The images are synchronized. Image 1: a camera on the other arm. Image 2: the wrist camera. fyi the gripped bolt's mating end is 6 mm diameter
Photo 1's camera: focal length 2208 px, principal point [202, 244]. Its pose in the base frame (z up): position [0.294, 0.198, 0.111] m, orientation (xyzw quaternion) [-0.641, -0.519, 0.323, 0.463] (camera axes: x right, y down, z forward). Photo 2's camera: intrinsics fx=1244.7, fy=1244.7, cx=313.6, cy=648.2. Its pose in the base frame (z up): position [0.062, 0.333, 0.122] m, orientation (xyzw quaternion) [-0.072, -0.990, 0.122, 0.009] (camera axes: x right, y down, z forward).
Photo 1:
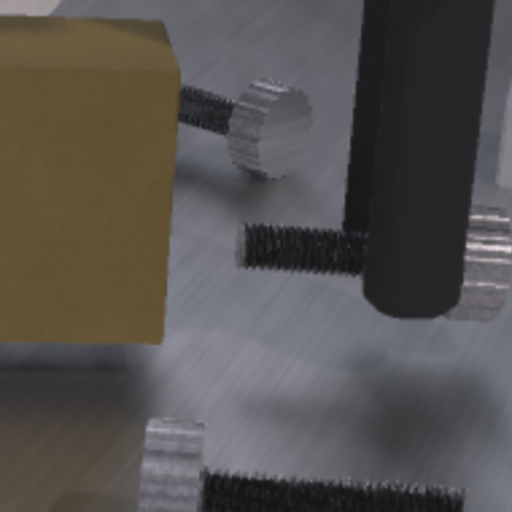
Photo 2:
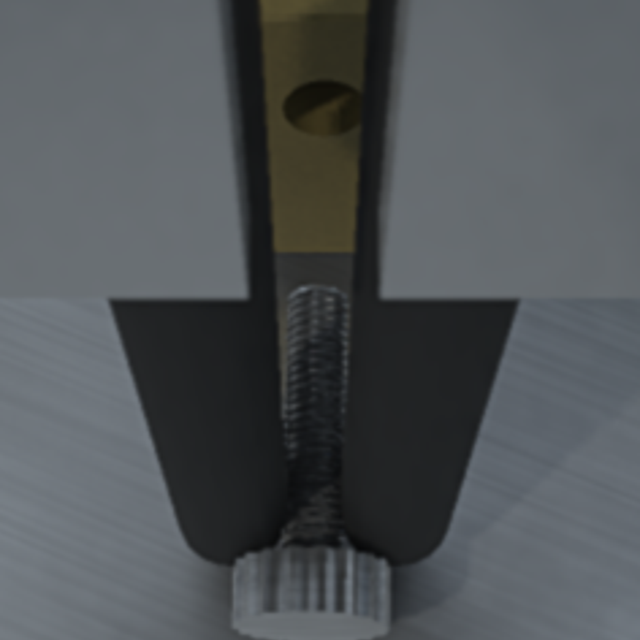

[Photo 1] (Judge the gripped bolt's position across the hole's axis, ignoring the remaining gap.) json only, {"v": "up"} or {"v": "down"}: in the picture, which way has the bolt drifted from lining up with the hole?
{"v": "down"}

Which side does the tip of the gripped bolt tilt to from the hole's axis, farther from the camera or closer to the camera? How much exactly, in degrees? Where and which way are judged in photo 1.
0°

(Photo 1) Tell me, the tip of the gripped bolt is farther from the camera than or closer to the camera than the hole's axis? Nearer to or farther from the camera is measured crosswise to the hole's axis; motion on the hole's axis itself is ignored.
Farther

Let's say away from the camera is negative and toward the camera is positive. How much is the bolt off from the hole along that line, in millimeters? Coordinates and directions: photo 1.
-4.5 mm

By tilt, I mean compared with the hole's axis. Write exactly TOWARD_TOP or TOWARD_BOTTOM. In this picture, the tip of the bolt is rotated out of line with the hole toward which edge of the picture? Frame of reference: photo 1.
TOWARD_TOP

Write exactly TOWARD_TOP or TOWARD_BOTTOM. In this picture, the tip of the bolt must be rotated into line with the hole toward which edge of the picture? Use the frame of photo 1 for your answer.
TOWARD_BOTTOM
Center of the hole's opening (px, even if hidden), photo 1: [165, 127]
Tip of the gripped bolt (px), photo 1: [238, 245]
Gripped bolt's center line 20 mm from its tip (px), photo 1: [398, 257]
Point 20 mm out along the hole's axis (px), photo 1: [329, 132]
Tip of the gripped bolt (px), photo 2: [318, 298]
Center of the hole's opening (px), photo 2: [324, 109]
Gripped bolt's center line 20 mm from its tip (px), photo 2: [313, 497]
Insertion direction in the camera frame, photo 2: [0.00, -0.97, 0.24]
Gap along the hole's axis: 9.9 mm
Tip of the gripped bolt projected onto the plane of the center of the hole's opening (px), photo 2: [318, 208]
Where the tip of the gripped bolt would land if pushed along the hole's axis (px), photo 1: [158, 243]

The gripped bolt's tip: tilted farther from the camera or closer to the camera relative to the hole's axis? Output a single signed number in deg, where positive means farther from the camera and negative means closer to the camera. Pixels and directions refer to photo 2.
-3

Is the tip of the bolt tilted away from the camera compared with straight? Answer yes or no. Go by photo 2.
no
